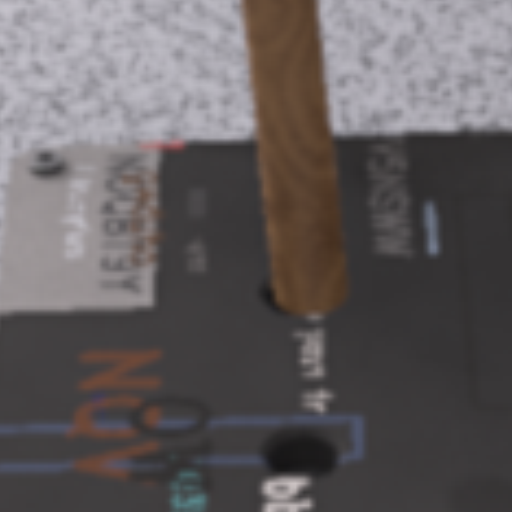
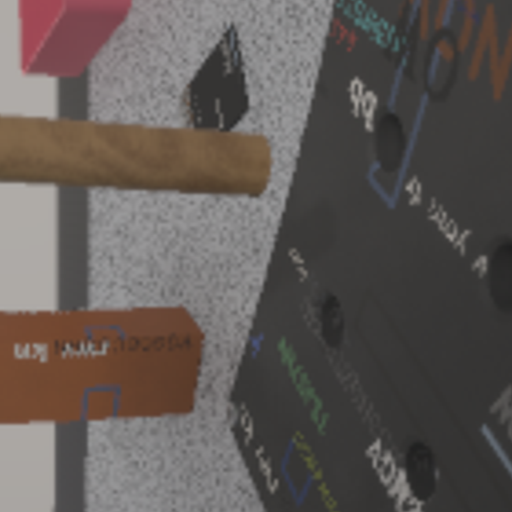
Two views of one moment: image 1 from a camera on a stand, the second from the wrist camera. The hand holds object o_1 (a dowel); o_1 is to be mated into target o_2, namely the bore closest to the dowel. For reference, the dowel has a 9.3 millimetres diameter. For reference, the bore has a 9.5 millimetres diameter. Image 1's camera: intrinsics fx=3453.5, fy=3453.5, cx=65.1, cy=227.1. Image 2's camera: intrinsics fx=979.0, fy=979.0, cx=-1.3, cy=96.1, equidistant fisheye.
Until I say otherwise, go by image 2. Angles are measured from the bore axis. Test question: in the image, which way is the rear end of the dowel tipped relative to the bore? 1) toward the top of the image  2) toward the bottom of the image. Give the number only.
1
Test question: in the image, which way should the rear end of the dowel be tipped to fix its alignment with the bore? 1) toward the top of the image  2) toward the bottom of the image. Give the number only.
2
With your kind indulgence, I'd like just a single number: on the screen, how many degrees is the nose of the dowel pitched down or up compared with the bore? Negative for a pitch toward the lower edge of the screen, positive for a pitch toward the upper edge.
-3.4°
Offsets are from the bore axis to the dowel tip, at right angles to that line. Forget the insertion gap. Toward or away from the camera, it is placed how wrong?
Too much toward the camera
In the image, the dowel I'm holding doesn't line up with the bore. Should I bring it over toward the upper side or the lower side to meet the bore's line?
upper
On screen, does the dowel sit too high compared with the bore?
No
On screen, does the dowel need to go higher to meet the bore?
Yes
